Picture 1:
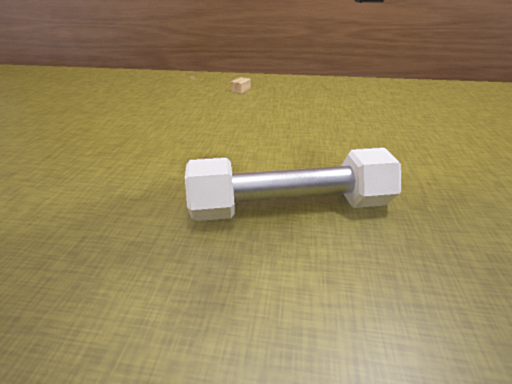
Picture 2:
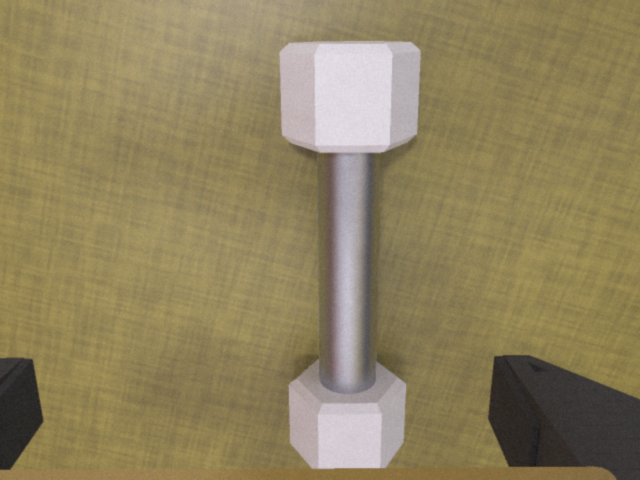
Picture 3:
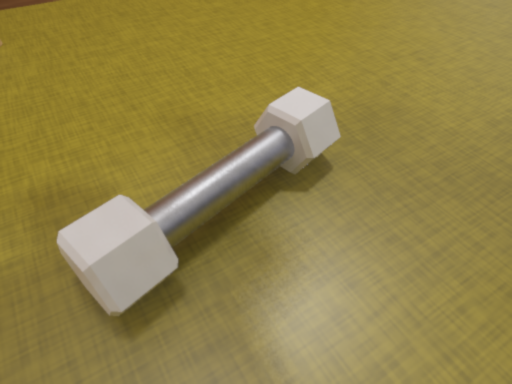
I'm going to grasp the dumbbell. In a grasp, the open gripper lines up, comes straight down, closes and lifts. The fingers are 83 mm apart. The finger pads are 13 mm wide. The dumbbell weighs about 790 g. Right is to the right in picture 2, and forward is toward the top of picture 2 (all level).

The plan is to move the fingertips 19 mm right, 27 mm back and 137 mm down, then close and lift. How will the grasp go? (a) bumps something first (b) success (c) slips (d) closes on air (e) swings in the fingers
b
